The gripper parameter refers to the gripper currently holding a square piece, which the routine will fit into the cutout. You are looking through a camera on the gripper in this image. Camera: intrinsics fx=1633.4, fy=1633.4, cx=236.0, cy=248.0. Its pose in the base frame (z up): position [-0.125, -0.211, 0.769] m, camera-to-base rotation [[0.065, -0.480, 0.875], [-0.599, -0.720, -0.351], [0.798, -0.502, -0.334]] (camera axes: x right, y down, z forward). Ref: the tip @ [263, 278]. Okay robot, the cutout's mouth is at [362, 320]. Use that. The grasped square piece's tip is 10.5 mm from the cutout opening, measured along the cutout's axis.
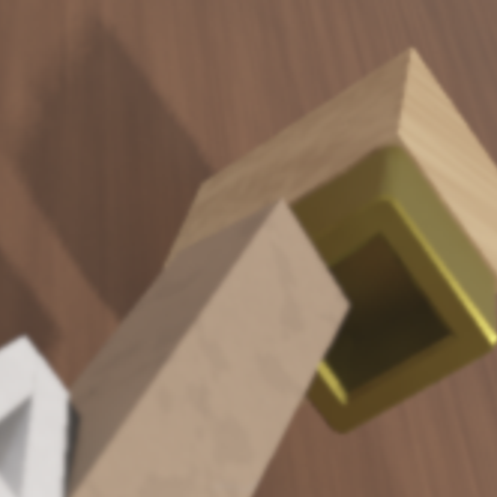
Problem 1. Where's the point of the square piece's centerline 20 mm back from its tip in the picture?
[190, 390]
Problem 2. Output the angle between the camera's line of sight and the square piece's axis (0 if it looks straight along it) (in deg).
28.2
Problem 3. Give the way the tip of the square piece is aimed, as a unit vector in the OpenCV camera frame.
[0.27, -0.38, 0.88]
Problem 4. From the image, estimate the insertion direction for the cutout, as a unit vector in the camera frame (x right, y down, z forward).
[0.14, -0.38, 0.91]
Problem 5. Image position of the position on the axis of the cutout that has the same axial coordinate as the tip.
[353, 373]
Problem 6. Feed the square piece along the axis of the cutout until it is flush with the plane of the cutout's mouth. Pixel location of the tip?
[278, 230]
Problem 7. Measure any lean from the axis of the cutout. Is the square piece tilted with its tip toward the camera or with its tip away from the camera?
It's tilted 2.0° with its tip toward the camera.
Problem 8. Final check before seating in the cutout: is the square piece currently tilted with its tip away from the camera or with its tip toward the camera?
It is tilted with its tip 2.0° toward the camera.
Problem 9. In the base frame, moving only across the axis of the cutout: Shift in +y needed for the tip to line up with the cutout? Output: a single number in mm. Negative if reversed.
-11.0
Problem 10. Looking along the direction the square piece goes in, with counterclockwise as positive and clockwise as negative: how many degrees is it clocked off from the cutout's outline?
-3.3°
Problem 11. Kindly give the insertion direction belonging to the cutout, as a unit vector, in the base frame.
[0.99, -0.13, 0.00]
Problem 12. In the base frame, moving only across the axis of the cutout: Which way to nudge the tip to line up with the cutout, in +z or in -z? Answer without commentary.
+z
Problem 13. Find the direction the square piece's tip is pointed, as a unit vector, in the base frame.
[0.97, -0.20, 0.11]
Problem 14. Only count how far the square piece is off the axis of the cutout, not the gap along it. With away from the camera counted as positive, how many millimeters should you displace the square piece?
6.6 mm
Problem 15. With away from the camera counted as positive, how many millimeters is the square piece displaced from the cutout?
-6.6 mm
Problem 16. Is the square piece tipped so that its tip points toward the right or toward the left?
Its tip points toward the right.
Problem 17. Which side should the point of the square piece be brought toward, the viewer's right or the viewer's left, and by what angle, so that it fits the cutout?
The viewer's left, 7.4°
